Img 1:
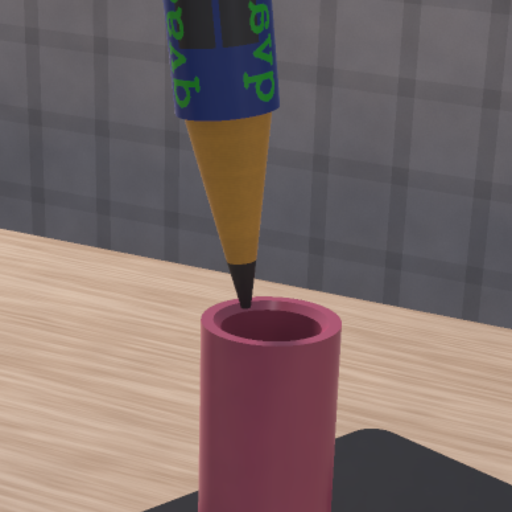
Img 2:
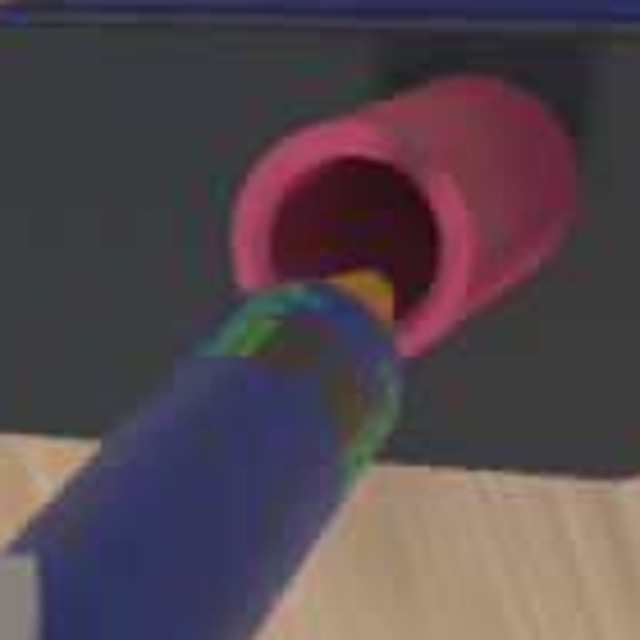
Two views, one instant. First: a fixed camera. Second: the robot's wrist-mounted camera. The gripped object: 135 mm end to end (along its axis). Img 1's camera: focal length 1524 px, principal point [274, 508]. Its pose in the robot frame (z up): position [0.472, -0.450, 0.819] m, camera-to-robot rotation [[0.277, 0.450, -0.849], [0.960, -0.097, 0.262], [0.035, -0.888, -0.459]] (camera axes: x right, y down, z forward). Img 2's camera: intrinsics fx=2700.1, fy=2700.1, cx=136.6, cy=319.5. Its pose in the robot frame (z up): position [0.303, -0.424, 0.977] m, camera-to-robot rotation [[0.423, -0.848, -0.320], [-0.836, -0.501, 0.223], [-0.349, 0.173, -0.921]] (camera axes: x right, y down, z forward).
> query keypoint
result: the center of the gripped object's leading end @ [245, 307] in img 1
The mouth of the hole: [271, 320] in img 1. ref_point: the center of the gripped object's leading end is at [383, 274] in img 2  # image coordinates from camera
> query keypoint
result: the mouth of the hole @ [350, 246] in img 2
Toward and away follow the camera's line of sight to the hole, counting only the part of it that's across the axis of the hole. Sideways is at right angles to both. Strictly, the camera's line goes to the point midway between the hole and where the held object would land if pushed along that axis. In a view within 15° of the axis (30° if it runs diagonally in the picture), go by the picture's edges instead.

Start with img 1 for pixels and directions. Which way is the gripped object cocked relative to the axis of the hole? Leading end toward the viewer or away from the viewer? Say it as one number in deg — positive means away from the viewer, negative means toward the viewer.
-1
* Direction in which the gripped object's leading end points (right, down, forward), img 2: [0.28, -0.27, 0.92]
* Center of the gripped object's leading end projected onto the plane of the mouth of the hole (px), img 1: [245, 322]
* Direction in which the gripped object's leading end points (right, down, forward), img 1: [0.08, 0.90, 0.43]
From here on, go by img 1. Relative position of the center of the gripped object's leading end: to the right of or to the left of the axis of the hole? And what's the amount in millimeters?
Left, 4.4 mm
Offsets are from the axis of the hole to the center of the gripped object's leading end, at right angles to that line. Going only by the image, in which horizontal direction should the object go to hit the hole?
Rightward
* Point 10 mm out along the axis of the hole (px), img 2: [320, 261]
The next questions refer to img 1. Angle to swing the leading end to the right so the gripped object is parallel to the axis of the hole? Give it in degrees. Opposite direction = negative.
-7
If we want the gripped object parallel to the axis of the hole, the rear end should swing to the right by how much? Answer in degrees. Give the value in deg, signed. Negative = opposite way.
7
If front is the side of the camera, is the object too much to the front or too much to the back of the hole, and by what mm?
Too much to the front, 1.3 mm.
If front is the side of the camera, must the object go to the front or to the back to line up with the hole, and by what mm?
To the back, 1.3 mm.
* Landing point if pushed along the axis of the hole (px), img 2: [390, 270]
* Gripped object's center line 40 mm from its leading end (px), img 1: [223, 67]
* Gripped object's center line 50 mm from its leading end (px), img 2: [256, 436]
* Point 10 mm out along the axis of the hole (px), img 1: [273, 264]
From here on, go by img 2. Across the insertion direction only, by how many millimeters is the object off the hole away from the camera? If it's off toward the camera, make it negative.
-2.4 mm
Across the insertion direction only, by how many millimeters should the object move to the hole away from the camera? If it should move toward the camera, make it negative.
+2.4 mm
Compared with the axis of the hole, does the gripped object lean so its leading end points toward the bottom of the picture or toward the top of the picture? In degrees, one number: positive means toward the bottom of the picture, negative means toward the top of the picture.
-7
